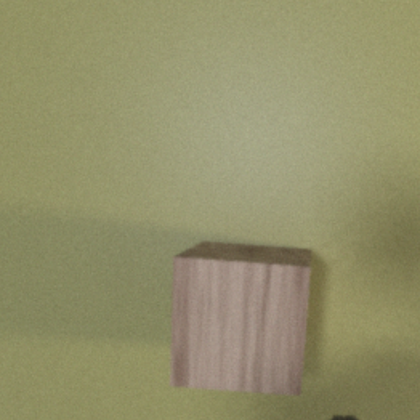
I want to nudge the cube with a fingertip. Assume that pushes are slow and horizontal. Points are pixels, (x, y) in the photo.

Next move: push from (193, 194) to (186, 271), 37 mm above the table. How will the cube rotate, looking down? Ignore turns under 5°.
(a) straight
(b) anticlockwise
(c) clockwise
b
